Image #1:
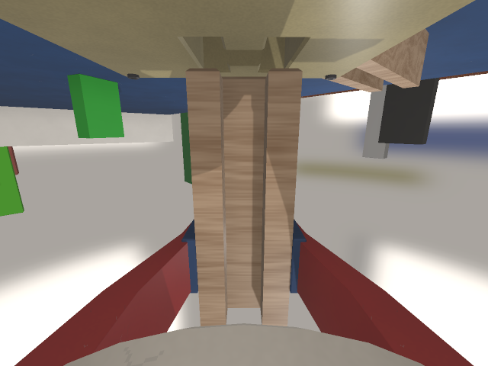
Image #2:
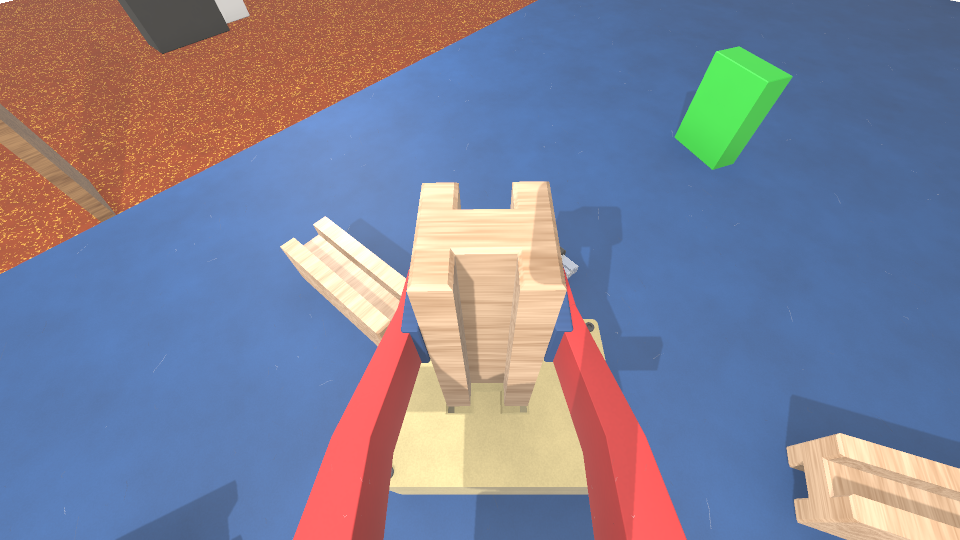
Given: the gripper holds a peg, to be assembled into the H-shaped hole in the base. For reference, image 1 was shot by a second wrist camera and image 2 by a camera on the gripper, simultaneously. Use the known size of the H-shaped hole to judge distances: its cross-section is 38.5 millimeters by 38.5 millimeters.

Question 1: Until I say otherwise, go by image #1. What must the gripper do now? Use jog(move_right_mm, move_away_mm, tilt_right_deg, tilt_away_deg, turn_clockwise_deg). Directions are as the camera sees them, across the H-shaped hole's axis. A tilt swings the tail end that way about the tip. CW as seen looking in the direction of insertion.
jog(0.0, 0.1, 0, 0, 0)
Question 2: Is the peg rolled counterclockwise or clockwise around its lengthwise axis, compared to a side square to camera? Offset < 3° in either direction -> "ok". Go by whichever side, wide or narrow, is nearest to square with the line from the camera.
ok
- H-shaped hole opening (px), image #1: [243, 58]
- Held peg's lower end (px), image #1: [243, 80]
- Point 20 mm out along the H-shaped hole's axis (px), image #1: [243, 112]
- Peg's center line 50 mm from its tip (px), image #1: [243, 199]
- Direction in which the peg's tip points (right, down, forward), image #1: [0.00, -0.97, -0.23]
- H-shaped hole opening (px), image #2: [487, 373]
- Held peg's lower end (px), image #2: [487, 367]
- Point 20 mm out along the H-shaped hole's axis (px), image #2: [487, 358]
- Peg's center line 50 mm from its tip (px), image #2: [486, 321]
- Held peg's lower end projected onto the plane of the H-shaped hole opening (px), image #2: [487, 373]
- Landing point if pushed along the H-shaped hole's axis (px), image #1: [244, 58]
